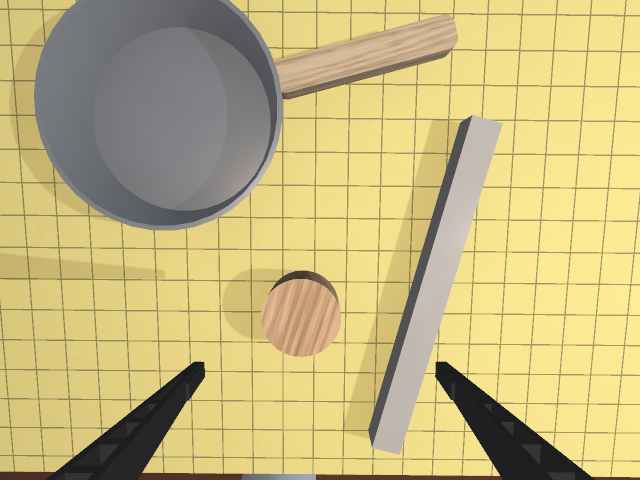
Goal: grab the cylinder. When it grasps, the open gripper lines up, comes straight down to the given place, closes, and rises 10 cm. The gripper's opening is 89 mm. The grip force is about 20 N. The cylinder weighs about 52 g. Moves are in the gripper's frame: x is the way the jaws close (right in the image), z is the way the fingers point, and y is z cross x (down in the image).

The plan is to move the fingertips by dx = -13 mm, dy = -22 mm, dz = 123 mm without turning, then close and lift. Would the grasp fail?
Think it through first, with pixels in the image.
Open fingertips: [243, 260] and [362, 260]
Their height above the table: 21 mm
Way in: clear.
Between the pads: nothing. They close 8 mm to the side of it.
Answer: Yes.

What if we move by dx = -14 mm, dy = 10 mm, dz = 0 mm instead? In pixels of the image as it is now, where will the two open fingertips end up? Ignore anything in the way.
[169, 394] and [397, 393]

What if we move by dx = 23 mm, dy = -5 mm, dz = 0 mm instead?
[264, 356] and [496, 356]
